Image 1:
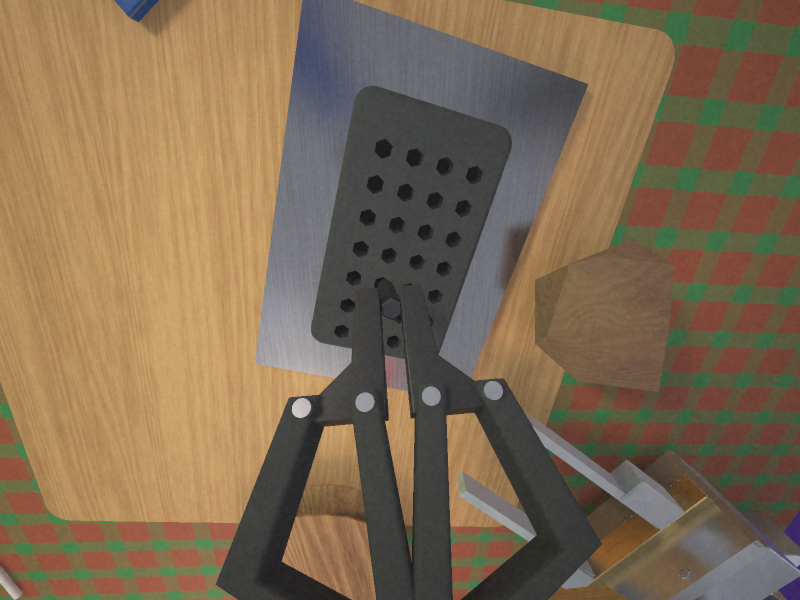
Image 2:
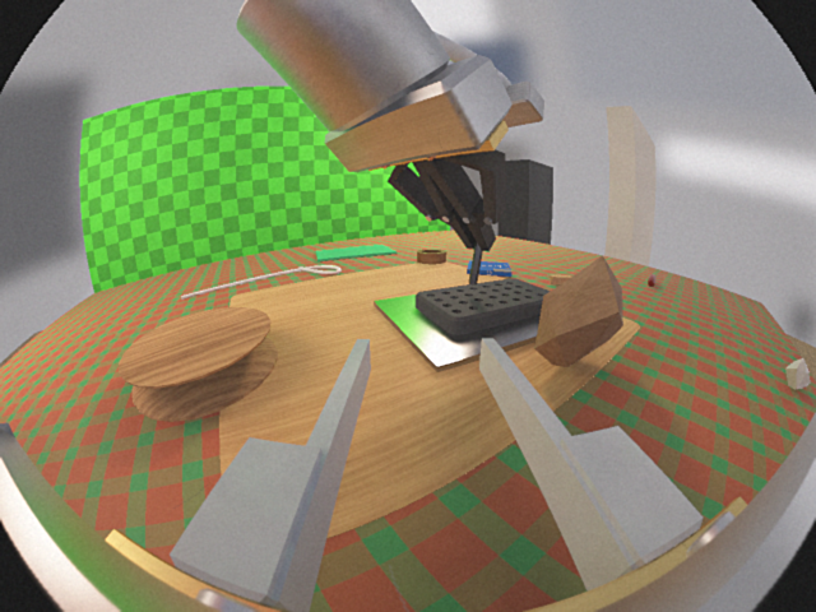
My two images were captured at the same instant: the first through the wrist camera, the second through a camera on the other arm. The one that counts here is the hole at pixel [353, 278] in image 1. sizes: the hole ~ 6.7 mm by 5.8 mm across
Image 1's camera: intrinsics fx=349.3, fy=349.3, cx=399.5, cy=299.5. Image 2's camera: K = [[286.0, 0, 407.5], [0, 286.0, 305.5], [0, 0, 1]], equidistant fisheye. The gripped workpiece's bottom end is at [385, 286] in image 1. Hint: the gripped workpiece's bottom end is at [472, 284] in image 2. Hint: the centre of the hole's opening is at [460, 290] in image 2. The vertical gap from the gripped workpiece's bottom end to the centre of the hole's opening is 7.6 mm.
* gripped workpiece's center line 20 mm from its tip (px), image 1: [388, 296]
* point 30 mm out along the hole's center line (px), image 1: [349, 308]
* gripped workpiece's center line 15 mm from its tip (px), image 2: [476, 263]
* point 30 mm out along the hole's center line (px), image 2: [461, 250]
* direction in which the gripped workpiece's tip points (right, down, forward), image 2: [-0.14, 0.96, 0.25]
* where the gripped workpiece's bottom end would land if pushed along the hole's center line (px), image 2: [472, 294]
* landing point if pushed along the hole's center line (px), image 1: [384, 280]

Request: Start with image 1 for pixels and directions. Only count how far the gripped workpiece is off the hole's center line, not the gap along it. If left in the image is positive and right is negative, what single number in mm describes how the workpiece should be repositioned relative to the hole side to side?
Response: +12.3 mm

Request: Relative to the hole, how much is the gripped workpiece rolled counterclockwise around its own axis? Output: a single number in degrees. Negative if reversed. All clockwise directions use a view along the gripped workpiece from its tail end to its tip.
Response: 19

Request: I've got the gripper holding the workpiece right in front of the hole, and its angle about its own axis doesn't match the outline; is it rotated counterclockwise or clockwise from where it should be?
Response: It's rotated 19° counterclockwise from where it should be.

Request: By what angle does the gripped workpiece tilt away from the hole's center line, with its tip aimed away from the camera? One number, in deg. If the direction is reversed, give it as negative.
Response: 11

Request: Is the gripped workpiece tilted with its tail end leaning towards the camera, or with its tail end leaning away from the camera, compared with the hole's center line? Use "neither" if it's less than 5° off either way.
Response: towards
